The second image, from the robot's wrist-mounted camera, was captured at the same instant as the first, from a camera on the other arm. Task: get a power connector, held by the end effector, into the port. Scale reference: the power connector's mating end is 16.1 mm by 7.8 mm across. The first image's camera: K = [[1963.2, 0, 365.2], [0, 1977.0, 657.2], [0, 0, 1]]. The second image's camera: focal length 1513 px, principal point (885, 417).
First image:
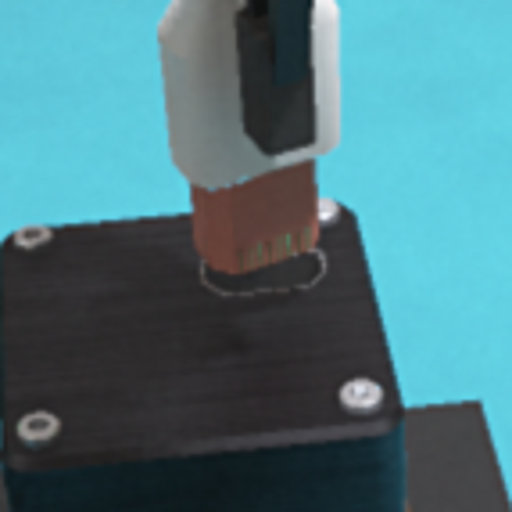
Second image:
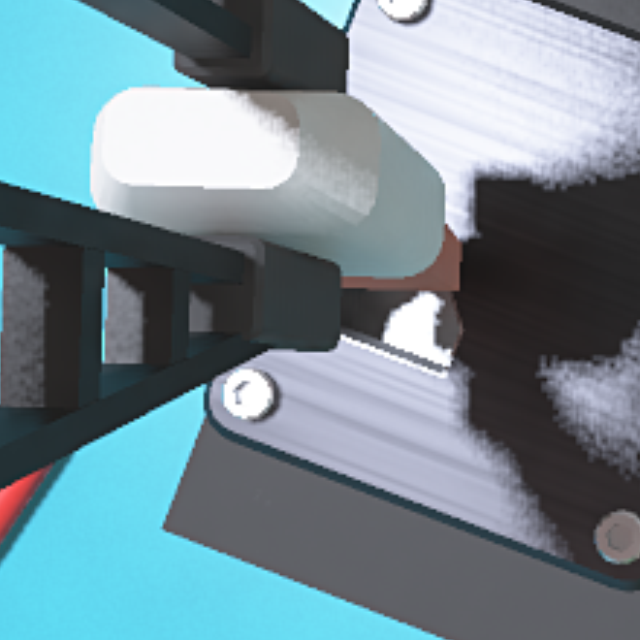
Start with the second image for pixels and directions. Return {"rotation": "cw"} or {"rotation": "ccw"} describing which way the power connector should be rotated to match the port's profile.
{"rotation": "cw"}
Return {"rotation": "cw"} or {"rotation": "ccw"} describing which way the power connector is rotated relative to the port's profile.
{"rotation": "ccw"}
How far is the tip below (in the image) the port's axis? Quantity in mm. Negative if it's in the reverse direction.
-5.5
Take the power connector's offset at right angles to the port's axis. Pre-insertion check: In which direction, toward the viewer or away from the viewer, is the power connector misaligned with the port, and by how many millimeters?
Toward the viewer, 0.7 mm
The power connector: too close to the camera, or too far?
Too close
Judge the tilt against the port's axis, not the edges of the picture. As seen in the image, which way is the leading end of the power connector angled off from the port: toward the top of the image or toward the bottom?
bottom
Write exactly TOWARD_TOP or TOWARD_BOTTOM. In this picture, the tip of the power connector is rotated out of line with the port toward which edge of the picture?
TOWARD_BOTTOM
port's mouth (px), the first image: (264, 273)
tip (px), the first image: (262, 247)
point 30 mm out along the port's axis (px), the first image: (250, 72)
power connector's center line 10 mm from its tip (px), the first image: (258, 183)
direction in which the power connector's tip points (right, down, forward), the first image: [0.01, 0.65, 0.76]
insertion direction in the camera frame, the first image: [0.02, 0.71, 0.70]
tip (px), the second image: (378, 249)
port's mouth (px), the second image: (382, 308)
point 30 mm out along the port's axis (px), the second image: (255, 277)
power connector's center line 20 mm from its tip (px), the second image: (302, 201)
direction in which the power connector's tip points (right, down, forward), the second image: [-0.01, 0.09, 1.00]
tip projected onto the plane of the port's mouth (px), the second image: (405, 259)
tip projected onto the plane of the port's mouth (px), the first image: (266, 297)
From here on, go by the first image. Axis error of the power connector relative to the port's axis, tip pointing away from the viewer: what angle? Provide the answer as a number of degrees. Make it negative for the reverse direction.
5
